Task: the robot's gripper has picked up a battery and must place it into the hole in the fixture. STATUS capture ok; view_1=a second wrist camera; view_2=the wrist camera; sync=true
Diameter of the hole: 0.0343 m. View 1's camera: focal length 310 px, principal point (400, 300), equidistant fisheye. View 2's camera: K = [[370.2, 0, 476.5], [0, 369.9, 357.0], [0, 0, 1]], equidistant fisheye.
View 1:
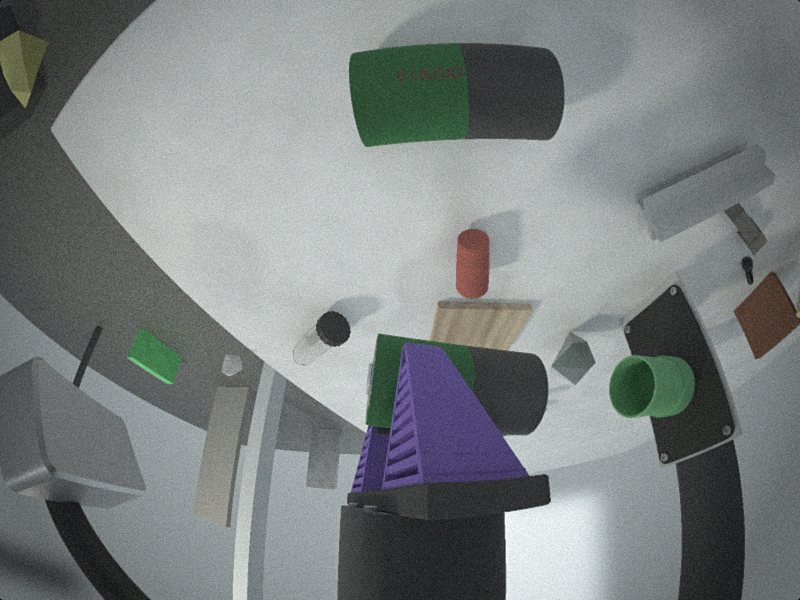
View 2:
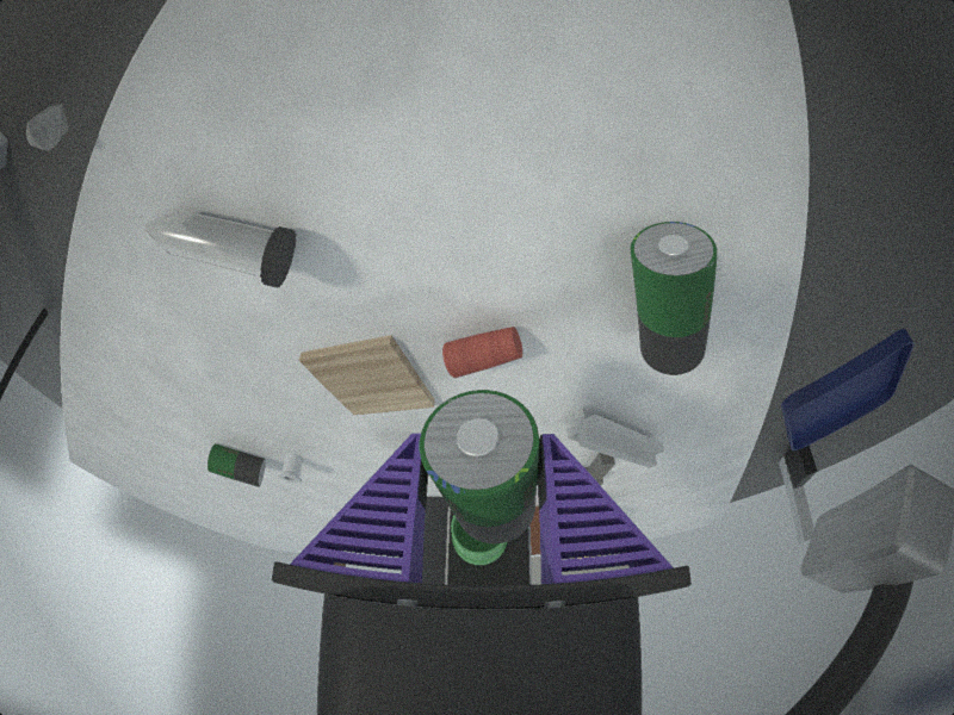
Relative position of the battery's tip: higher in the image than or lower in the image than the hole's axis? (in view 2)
lower
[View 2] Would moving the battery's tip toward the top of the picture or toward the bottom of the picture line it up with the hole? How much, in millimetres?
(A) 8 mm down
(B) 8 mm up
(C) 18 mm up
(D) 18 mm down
B
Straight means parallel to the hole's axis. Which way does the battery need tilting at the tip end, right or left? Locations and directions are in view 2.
Left
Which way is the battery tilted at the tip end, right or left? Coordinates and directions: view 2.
Right
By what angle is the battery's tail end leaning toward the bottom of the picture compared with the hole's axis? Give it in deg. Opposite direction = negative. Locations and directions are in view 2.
-4
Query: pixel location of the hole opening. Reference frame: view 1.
(631, 386)
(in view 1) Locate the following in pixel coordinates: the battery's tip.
(526, 394)
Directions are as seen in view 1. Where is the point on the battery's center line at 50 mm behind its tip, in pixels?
(401, 383)
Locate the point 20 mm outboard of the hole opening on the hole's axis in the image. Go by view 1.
(612, 386)
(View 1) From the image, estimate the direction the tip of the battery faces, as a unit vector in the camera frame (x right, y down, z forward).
[0.99, 0.15, 0.08]
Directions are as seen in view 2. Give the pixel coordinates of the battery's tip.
(495, 505)
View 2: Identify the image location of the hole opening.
(479, 526)
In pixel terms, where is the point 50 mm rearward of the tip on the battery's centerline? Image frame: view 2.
(482, 455)
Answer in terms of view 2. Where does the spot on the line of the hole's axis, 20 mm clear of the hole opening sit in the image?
(479, 520)
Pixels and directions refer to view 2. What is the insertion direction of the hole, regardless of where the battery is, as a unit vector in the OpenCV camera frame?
[0.01, 0.60, 0.80]
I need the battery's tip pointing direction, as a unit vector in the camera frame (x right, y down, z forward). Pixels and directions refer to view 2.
[0.12, 0.65, 0.75]
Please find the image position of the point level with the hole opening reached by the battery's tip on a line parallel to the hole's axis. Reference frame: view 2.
(490, 538)
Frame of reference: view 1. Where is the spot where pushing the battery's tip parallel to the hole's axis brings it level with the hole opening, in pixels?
(643, 394)
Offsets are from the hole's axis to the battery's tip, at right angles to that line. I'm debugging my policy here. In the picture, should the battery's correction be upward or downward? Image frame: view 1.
Upward
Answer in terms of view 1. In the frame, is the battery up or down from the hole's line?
It's down from the line in the frame.
